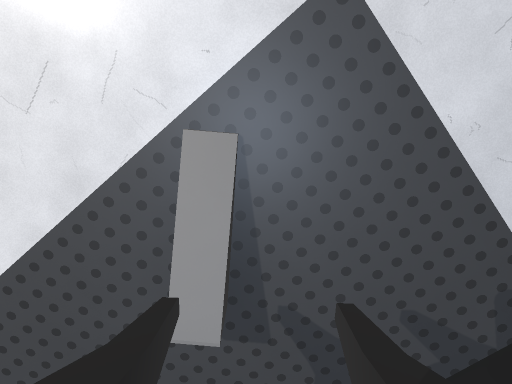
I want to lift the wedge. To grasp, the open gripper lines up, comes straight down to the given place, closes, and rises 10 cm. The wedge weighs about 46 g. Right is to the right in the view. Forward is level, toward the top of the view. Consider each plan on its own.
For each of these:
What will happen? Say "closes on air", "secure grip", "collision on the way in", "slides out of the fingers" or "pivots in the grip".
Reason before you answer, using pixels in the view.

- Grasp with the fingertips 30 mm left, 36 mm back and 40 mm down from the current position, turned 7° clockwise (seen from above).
Open fingertips: (150, 308) and (258, 322)
Their height above the table: 16 mm
Way in: clear.
The fingers overlap it by 17 mm from their tips.
Width at the pads: 28 mm
Once gripped, the pads press on it head-on.
Weight: about 46 g
Center of mass: (203, 257), 33 mm horizontally from the middle of where it's gripped
The pads can hold that.
Answer: secure grip

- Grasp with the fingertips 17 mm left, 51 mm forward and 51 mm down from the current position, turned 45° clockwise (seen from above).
Open fingertips: (181, 109) and (265, 195)
Their height above the table: 5 mm
Way in: clear.
The fingers overlap it by 4 mm from their tips.
They meet a corner or a slope.
That's too steep for friction to hold.
Answer: slides out of the fingers

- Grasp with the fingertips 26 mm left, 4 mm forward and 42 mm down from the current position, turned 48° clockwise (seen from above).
Open fingertips: (167, 206) and (246, 286)
Their height above the table: 14 mm
Way in: clear.
The fingers overlap it by 11 mm from their tips.
They meet a corner or a slope.
That's too steep for friction to hold.
Answer: slides out of the fingers

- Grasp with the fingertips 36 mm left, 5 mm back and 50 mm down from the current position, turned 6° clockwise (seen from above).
Open fingertips: (139, 249) and (246, 263)
Their height above the table: 6 mm
Way in: clear.
The fingers overlap it by 18 mm from their tips.
Width at the pads: 27 mm
Once gripped, the pads press on it head-on.
Weight: about 46 g
Center of mass: (203, 257), 3 mm horizontally from the middle of where it's gripped
The pads can hold that.
Answer: secure grip

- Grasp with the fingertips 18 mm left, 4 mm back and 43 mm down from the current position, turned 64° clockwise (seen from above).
Open fingertips: (198, 212) and (248, 305)
Their height above the table: 13 mm
Way in: a finger hits the wedge at (192, 215).
Answer: collision on the way in

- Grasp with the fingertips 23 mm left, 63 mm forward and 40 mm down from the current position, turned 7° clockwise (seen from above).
Open fingertips: (143, 123) and (274, 142)
Their height above the table: 16 mm
Way in: clear.
Between the pads: nothing. They close 12 mm short of it.
Answer: closes on air

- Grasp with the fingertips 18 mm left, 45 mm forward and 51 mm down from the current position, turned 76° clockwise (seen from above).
Open fingertips: (208, 106) and (237, 220)
Their height above the table: 5 mm
Way in: a finger hits the wedge at (229, 229).
Answer: collision on the way in

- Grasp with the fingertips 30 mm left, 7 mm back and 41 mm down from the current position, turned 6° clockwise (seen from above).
Open fingertips: (143, 259) and (257, 274)
Their height above the table: 15 mm
Way in: clear.
The fingers overlap it by 9 mm from their tips.
Width at the pads: 27 mm
Once gripped, the pads press on it head-on.
Weight: about 46 g
Center of mass: (203, 257), 4 mm horizontally from the middle of where it's gripped
The pads can hold that.
Answer: secure grip
